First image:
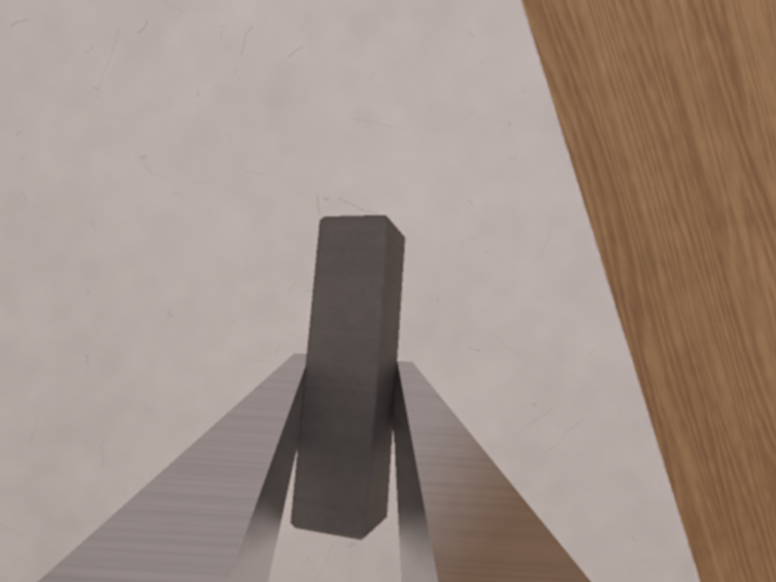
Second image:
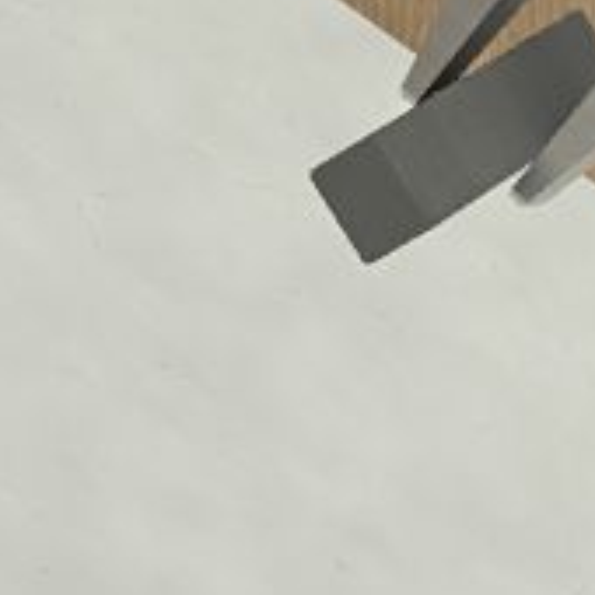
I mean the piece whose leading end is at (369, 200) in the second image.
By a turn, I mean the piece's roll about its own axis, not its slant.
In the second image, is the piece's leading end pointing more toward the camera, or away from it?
toward

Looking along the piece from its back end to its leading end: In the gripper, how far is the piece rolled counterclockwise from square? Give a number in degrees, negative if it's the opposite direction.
19.9

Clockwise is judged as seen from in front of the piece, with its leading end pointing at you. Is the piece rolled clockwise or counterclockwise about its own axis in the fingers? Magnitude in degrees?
clockwise, 19.9 degrees

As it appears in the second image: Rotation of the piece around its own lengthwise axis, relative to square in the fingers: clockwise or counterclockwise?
clockwise

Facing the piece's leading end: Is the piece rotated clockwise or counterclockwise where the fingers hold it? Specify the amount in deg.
clockwise, 19.9 degrees
